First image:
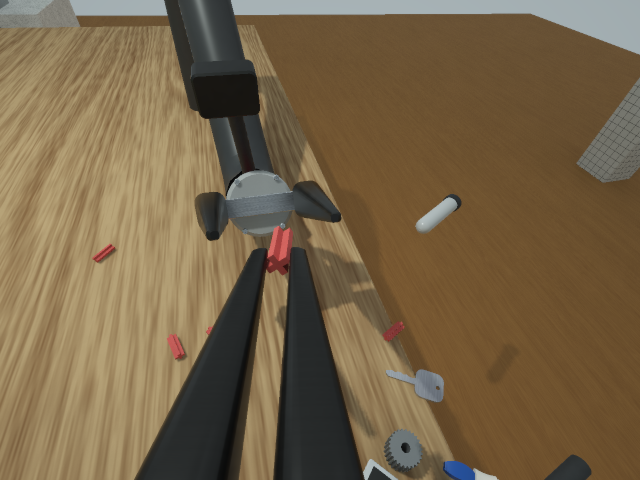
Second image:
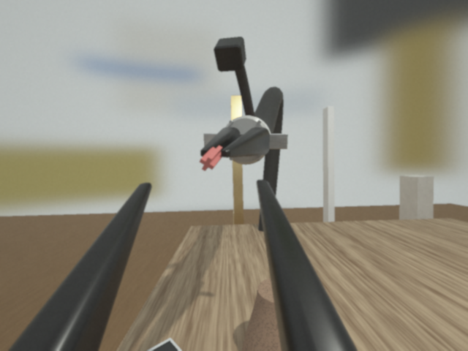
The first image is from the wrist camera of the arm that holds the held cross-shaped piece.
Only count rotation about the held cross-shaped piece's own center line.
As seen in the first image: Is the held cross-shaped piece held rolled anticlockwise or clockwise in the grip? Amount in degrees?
Anticlockwise, 31°
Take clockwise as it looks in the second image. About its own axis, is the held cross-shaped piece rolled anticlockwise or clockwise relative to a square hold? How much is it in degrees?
Clockwise, 31°
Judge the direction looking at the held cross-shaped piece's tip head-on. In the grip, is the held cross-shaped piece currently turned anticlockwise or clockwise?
Clockwise
